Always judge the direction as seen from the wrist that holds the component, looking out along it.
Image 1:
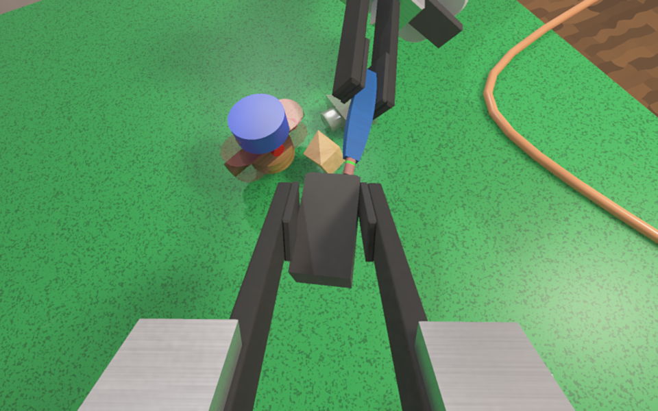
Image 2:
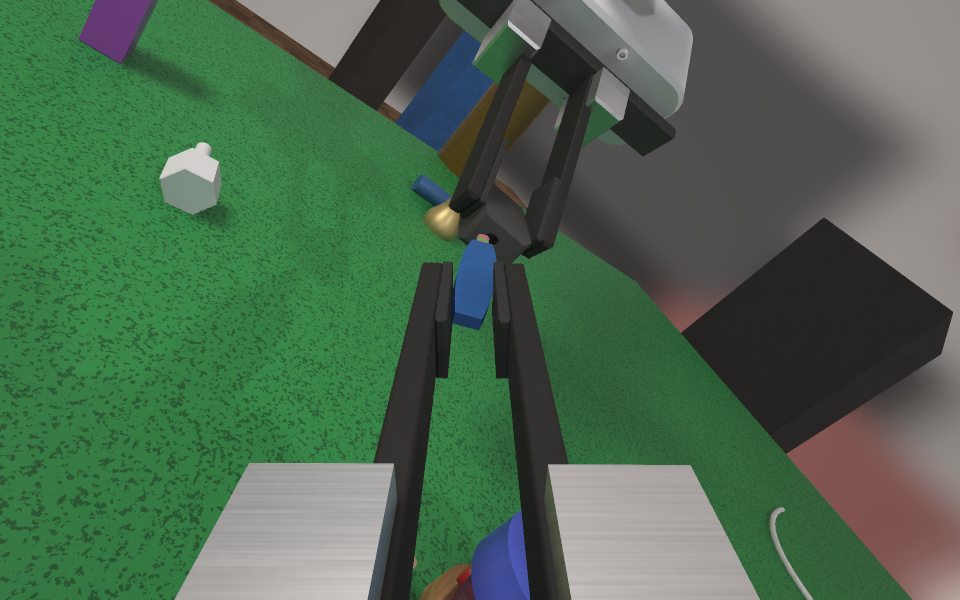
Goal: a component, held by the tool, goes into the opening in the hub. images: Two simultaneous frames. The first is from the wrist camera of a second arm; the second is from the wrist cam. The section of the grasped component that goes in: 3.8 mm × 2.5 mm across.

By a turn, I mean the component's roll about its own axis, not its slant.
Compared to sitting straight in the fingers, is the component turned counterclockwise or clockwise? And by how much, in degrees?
14° clockwise
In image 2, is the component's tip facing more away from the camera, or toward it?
away
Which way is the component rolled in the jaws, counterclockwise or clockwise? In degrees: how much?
14° clockwise
